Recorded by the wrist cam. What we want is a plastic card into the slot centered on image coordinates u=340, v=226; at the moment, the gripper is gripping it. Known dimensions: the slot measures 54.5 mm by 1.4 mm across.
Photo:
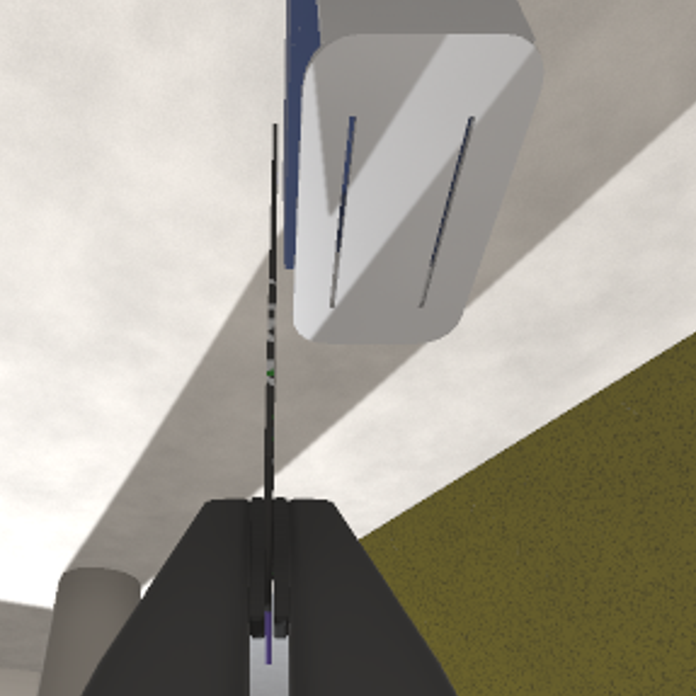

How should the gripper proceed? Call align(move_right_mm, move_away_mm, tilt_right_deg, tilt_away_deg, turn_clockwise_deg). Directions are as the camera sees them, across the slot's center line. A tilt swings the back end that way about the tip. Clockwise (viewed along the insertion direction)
align(15.7, 5.1, 0, 9, 0)
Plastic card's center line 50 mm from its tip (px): (271, 400)
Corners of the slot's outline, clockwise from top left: (349, 120), (356, 120), (334, 305), (329, 305)
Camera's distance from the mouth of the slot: 16.4 cm
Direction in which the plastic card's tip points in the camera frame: [0.02, -0.74, 0.67]
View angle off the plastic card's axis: 31°
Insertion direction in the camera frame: [0.00, -0.83, 0.55]
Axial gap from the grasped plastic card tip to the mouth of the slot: 11.8 mm
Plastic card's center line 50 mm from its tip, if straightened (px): (275, 427)
